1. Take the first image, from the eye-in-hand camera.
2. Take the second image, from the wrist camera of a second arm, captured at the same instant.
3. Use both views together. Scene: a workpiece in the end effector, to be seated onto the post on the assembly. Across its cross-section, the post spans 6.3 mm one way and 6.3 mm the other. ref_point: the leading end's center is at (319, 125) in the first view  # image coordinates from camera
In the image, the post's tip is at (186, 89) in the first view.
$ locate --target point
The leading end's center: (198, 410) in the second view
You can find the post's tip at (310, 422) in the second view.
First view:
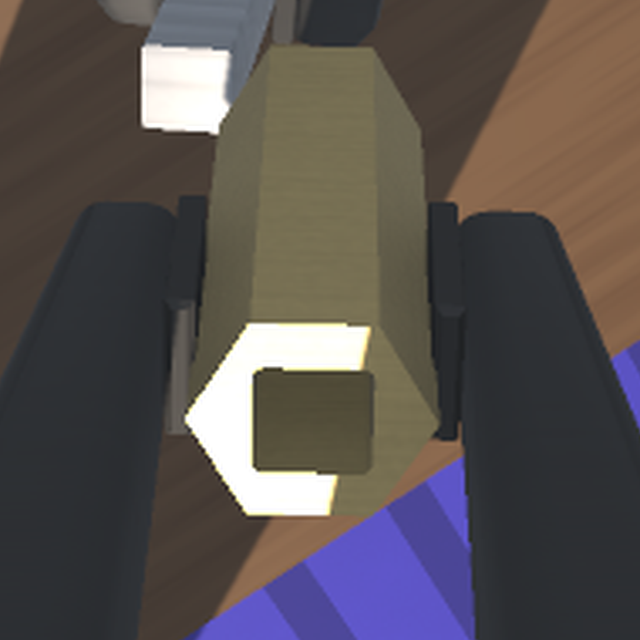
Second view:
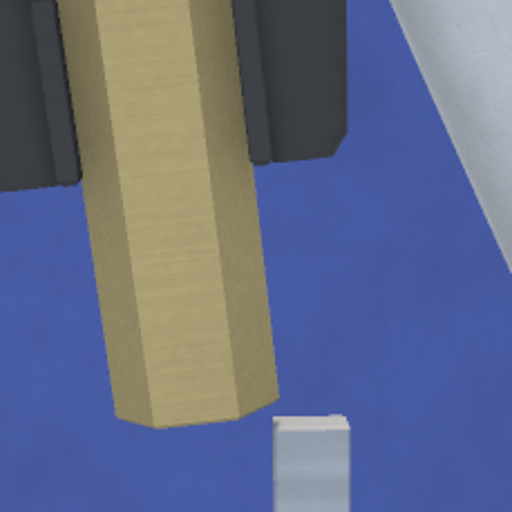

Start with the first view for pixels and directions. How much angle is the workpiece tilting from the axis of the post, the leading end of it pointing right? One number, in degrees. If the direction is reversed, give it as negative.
-5
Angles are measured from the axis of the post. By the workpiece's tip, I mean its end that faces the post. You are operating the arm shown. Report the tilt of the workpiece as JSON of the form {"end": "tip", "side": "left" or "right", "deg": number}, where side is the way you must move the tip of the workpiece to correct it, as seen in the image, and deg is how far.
{"end": "tip", "side": "right", "deg": 5}
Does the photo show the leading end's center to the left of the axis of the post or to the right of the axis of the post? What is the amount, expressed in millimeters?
10 mm right
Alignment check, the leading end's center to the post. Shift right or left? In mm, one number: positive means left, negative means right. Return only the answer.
10
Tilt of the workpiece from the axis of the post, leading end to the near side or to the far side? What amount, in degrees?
2° to the far side
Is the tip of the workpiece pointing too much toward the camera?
No
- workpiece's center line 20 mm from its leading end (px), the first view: (316, 257)
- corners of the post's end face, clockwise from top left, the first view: (141, 44), (231, 50), (230, 133), (142, 127)
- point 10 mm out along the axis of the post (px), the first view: (161, 150)
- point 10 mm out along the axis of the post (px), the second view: (310, 305)
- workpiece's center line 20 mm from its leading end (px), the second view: (167, 172)
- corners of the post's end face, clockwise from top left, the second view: (272, 416), (345, 415), (350, 429), (274, 430)
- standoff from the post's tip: 1 mm
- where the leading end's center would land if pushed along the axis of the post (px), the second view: (198, 420)
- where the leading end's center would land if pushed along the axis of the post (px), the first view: (321, 120)
